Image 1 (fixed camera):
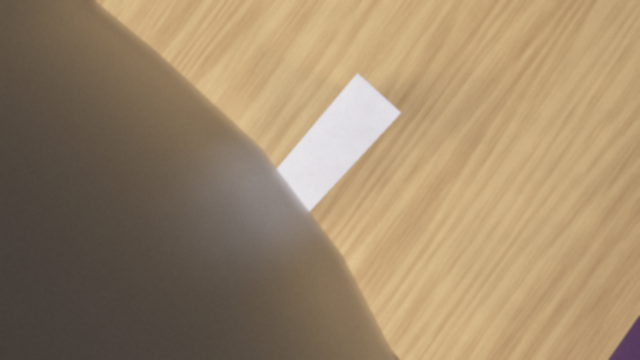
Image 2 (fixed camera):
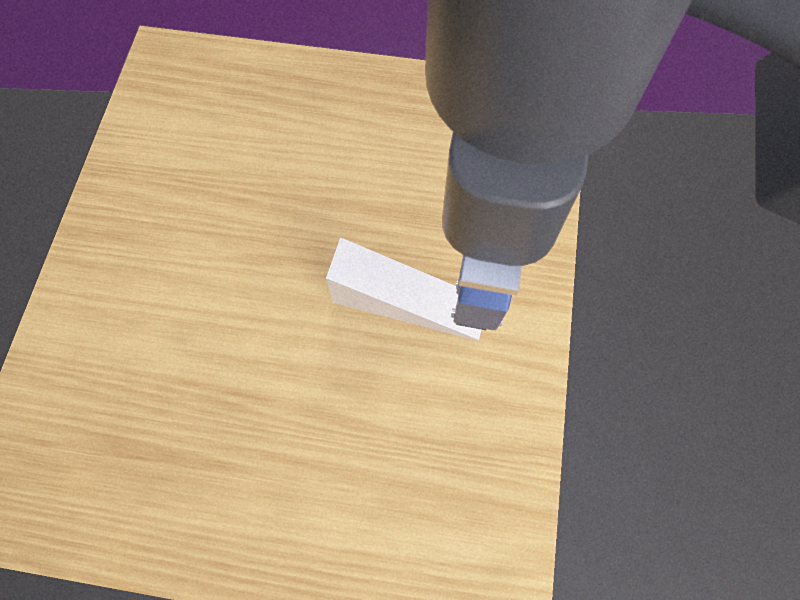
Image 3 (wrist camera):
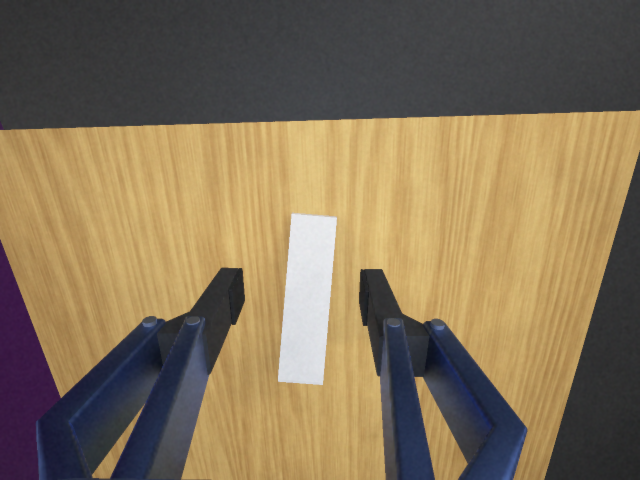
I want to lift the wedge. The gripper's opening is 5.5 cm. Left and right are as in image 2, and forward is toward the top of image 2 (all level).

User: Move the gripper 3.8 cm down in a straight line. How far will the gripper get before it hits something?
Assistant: All the way
